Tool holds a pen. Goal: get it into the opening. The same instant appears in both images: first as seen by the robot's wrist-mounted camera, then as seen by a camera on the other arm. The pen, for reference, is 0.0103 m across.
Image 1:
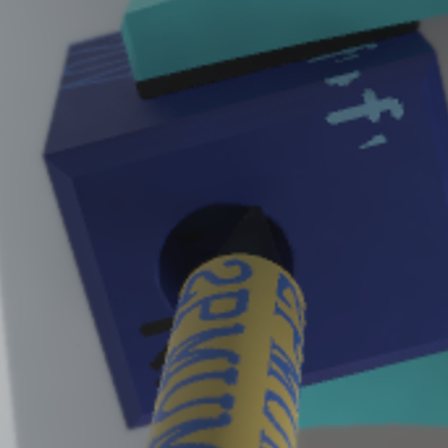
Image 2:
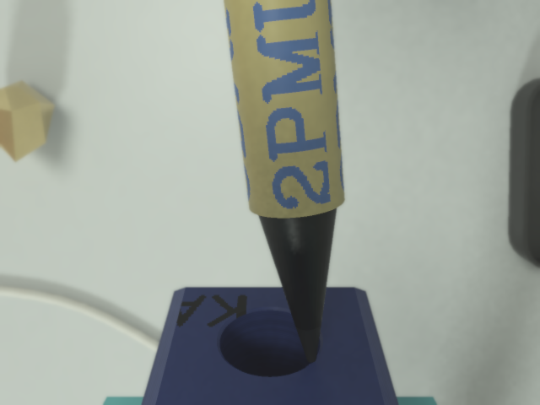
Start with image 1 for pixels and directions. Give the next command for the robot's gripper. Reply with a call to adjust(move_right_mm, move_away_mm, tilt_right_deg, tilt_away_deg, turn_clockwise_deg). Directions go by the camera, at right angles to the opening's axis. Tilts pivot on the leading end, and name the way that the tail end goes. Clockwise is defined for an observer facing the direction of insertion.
adjust(-3.7, 5.2, 8, -7, 0)
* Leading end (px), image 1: [256, 210]
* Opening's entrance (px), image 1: [226, 269]
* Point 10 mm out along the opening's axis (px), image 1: [231, 307]
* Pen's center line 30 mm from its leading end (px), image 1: [231, 379]
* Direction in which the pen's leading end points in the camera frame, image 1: [0.11, -0.47, 0.87]
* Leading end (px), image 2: [311, 359]
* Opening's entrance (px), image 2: [269, 338]
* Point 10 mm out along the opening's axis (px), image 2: [269, 270]
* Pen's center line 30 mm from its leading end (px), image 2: [286, 101]
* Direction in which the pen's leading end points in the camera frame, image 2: [0.11, 0.95, 0.28]
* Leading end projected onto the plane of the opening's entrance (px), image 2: [311, 361]
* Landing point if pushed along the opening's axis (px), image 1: [256, 209]
